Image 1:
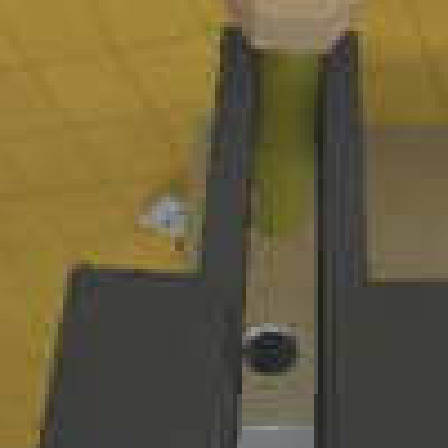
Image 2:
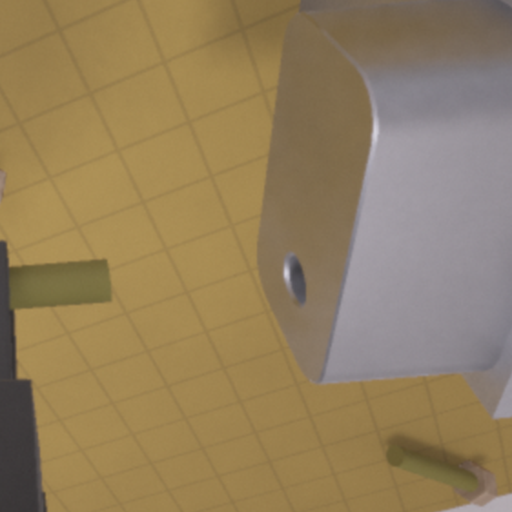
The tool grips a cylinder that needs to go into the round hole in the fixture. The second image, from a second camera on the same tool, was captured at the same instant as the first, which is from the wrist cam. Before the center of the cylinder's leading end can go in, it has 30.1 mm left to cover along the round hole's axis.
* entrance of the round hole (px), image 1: (270, 350)
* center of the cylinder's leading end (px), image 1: (280, 218)
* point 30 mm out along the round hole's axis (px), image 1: (279, 239)
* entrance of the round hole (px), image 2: (294, 279)
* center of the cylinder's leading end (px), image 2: (108, 280)
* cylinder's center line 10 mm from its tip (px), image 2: (50, 284)
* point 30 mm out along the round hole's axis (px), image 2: (112, 295)
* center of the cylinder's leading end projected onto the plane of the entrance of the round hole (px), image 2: (286, 264)
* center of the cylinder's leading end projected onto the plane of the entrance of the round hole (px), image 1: (271, 331)
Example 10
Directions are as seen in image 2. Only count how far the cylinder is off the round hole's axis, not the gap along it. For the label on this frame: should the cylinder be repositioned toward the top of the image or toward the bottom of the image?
Bottom
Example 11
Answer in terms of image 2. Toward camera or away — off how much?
2.3 mm away from the camera.
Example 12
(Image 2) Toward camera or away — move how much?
2.3 mm toward the camera.
